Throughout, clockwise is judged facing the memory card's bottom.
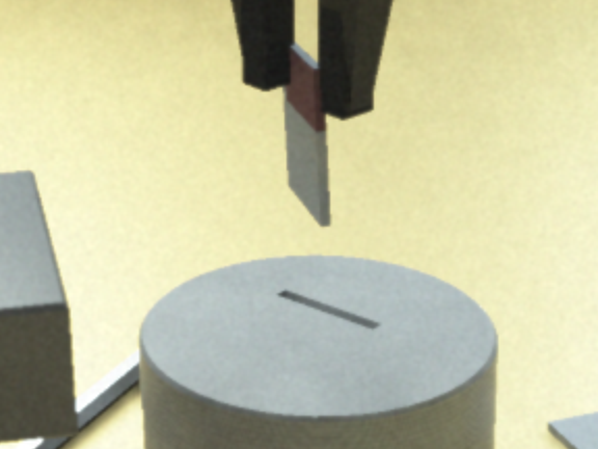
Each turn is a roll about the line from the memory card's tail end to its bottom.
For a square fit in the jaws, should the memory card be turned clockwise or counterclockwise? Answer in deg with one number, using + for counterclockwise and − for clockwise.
-27
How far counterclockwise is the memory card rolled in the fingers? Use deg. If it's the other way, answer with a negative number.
27
